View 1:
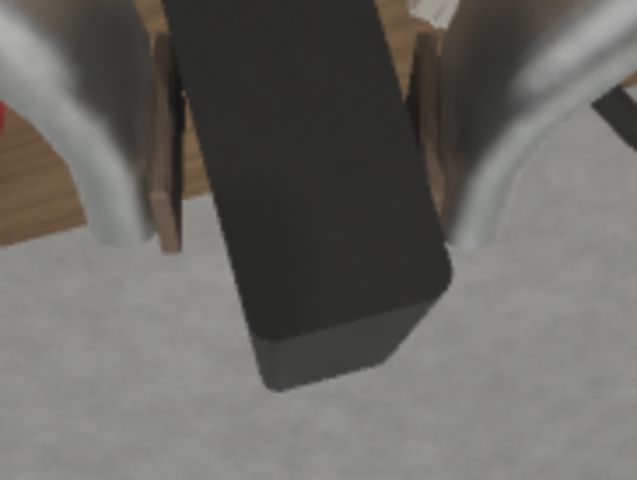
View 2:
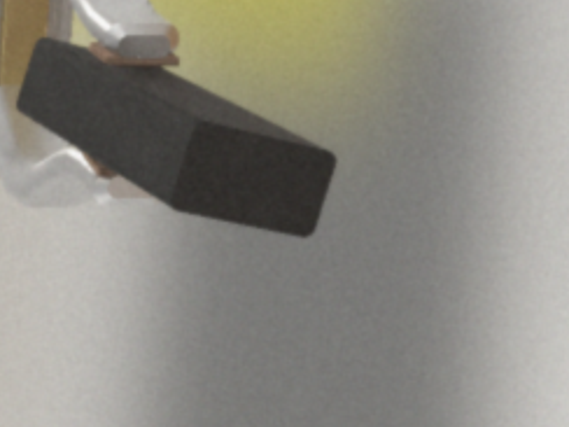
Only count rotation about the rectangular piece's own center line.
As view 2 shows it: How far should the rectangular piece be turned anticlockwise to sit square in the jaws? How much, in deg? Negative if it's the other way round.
15
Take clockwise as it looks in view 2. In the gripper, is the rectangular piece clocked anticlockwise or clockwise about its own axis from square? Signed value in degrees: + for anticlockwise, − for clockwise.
-15
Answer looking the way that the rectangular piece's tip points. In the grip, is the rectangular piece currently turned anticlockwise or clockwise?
Anticlockwise
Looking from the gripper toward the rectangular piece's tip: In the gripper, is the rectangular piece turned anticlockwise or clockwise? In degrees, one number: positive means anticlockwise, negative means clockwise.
15
